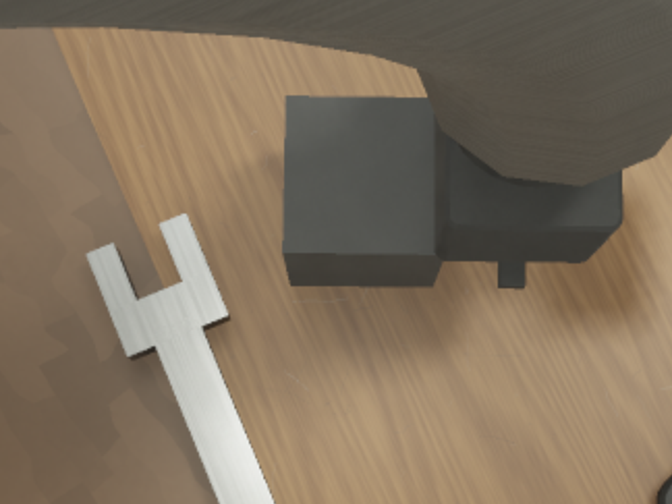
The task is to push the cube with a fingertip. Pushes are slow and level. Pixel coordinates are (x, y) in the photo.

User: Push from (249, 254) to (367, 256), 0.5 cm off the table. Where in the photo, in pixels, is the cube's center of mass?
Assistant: (363, 197)

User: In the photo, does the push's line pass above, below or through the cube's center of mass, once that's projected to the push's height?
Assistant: Below it

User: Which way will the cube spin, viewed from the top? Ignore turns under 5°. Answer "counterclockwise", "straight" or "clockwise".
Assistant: counterclockwise
